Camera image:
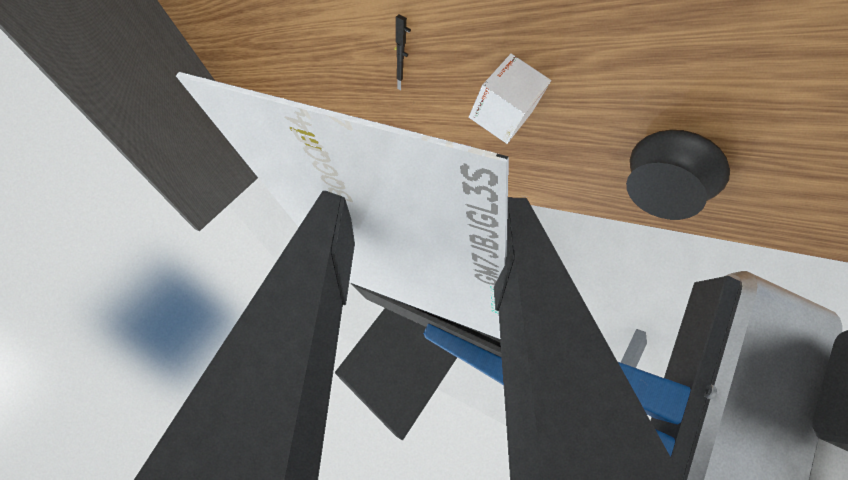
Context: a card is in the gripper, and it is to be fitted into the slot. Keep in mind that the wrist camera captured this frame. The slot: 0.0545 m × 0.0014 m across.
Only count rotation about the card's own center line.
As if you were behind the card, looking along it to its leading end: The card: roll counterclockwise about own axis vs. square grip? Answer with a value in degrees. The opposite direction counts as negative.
-22
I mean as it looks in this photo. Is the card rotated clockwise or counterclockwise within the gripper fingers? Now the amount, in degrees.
Clockwise, 22°
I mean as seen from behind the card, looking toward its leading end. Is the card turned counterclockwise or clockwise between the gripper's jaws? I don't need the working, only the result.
Clockwise
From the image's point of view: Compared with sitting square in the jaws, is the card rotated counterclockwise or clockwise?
Clockwise
